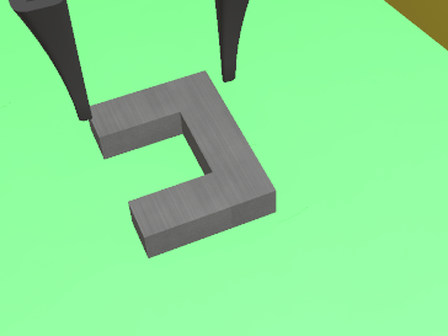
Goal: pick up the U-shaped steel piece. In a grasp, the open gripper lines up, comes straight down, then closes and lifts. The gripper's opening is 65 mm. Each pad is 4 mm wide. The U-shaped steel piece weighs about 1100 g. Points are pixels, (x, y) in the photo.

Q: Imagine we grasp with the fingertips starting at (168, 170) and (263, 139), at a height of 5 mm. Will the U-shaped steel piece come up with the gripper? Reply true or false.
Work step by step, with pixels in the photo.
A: Way in: clear.
The fingers overlap it by 16 mm from their tips.
Width at the pads: 28 mm
Once gripped, the pads press on it head-on.
Weight: about 1100 g
Center of mass: (188, 155), 23 mm horizontally from the middle of where it's gripped
The pads can hold that.
Answer: true
